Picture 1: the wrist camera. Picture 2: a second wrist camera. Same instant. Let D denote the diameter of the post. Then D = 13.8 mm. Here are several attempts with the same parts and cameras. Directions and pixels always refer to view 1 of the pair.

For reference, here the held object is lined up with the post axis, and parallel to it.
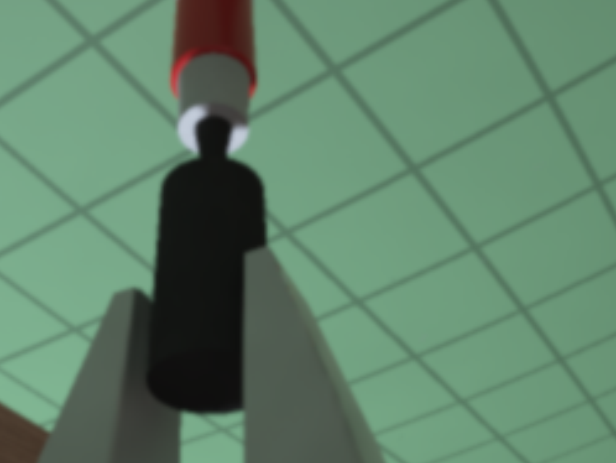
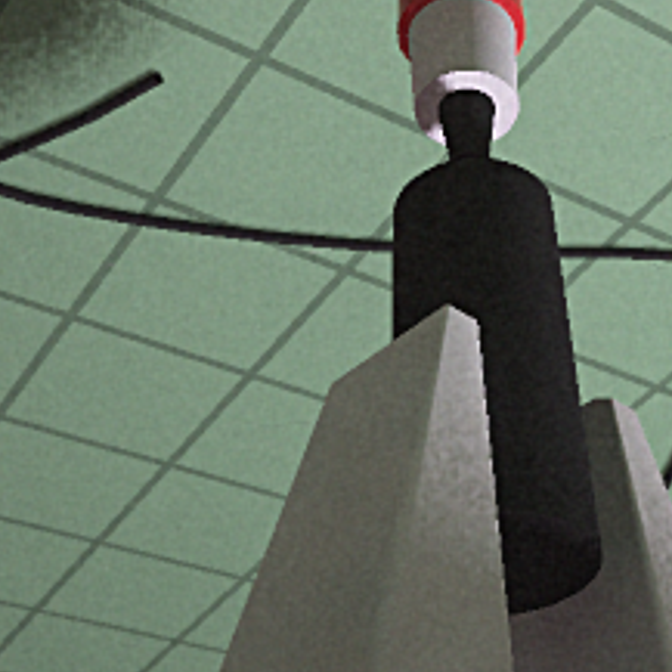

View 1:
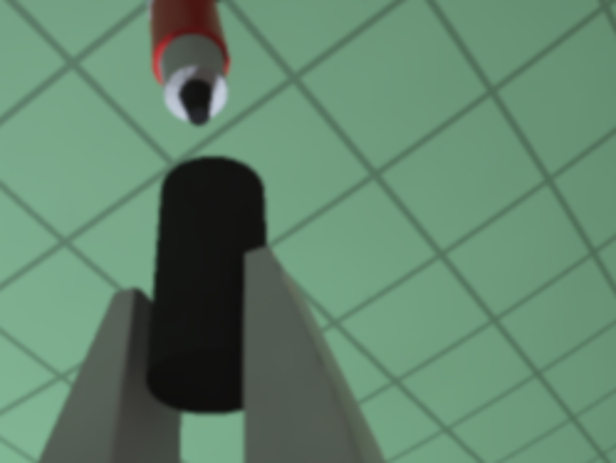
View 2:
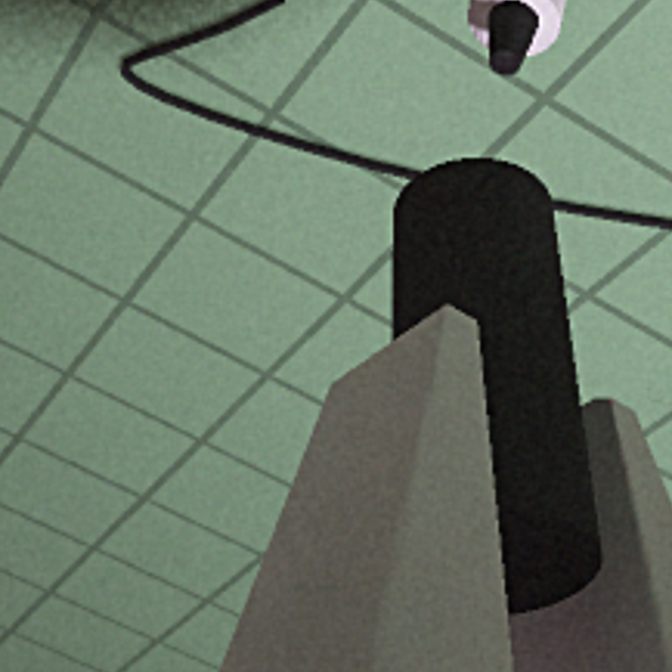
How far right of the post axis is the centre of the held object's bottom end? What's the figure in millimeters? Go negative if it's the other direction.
0
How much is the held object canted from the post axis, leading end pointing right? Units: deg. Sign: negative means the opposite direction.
+7
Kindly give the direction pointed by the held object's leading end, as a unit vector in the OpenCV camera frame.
[0.04, -0.60, 0.80]
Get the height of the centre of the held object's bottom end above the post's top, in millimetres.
25 mm

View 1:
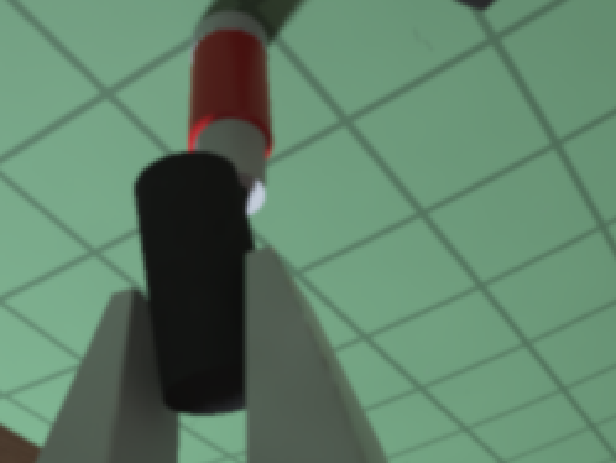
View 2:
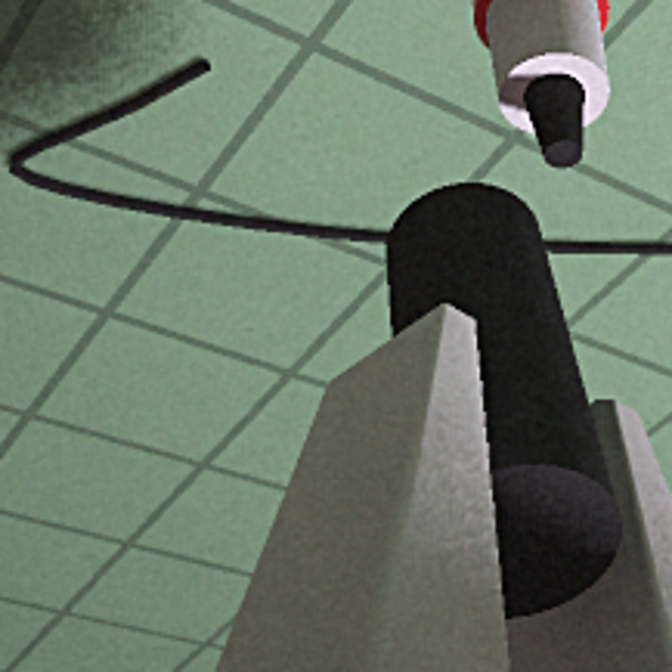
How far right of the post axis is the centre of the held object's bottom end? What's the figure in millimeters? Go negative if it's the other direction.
-8
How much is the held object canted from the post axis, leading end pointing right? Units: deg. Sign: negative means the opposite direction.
-10
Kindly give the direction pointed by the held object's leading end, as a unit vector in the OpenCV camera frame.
[-0.14, -0.69, 0.71]
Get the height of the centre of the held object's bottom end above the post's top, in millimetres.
2 mm
